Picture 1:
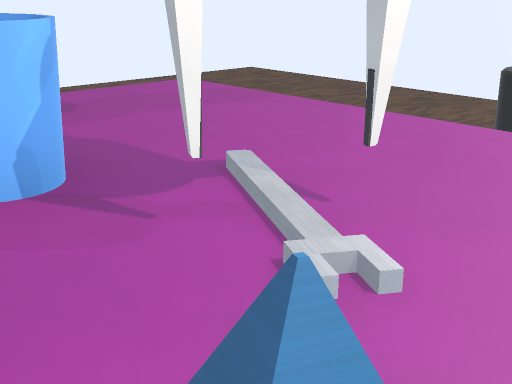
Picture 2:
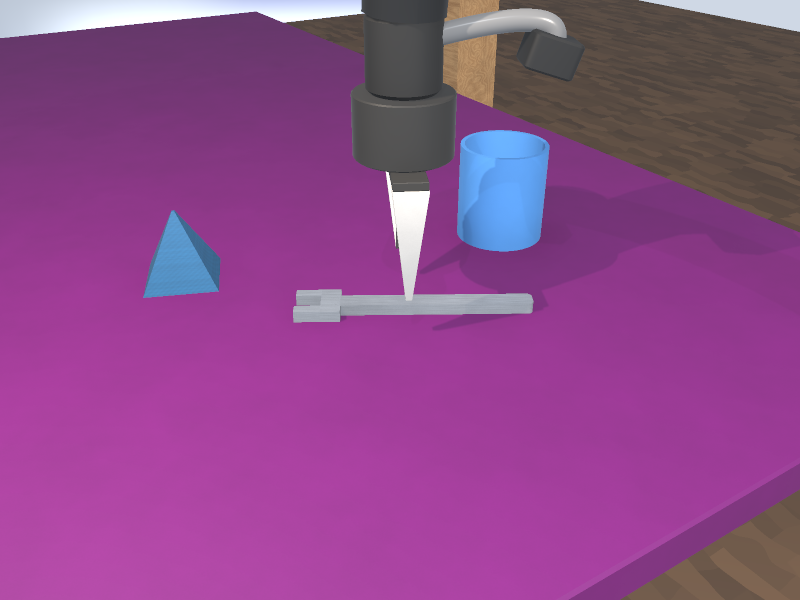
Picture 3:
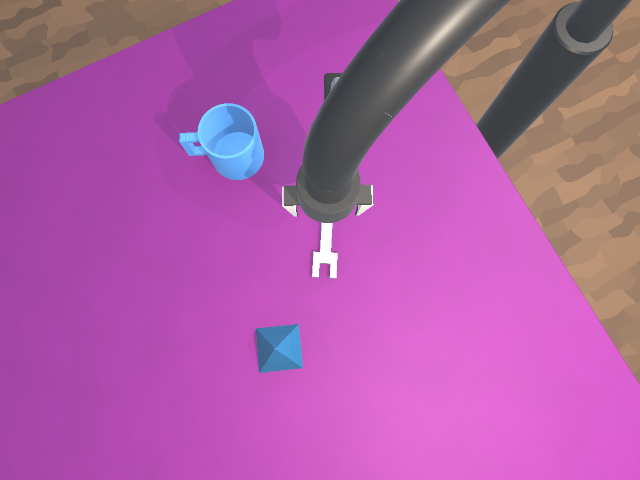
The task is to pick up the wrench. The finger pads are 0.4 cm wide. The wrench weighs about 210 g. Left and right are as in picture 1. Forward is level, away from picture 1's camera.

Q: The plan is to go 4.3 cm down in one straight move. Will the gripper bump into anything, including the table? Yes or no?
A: Yes
